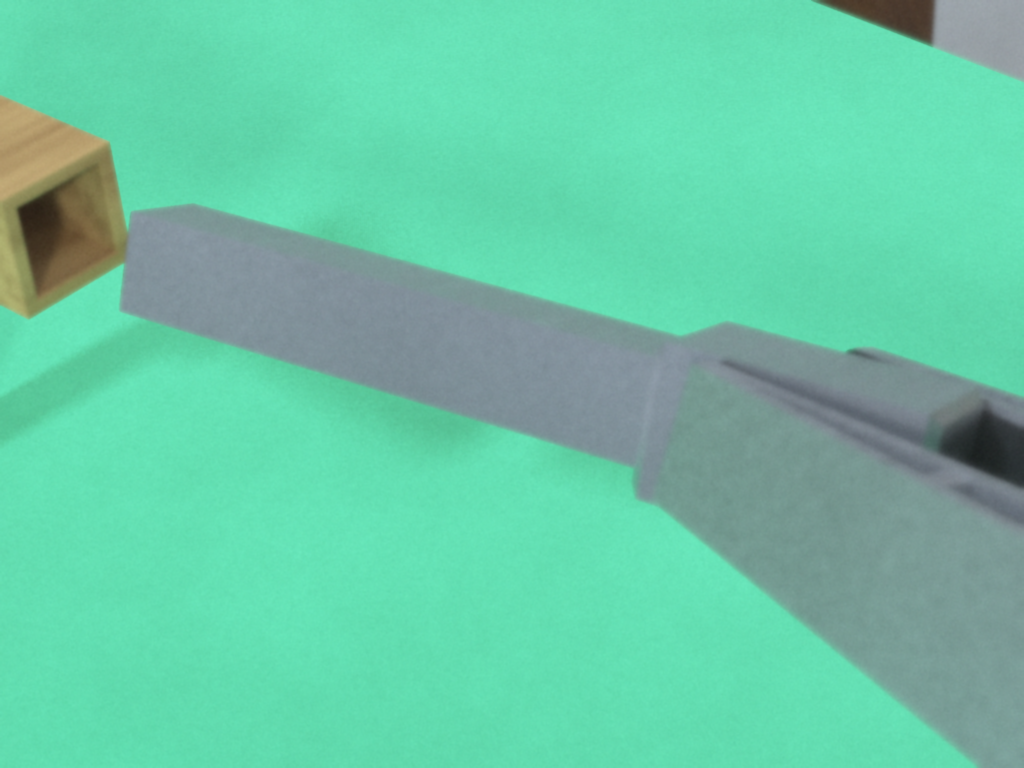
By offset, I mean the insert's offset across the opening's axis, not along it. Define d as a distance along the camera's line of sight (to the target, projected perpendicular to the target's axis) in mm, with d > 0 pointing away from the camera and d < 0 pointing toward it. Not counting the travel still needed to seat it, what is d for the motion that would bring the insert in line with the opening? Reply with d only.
-3.7
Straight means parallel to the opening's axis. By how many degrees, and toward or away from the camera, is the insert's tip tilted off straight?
8.3 degrees, toward the camera.
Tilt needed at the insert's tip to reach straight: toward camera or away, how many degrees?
Away, 8.3°
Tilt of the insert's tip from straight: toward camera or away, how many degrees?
Toward, 8.3°
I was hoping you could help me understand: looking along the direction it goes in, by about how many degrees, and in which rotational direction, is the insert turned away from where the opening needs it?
25.2° clockwise
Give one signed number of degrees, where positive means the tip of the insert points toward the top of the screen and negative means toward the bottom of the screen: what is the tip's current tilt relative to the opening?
-7.4
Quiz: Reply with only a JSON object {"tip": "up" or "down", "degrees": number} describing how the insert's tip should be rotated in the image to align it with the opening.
{"tip": "up", "degrees": 7.4}
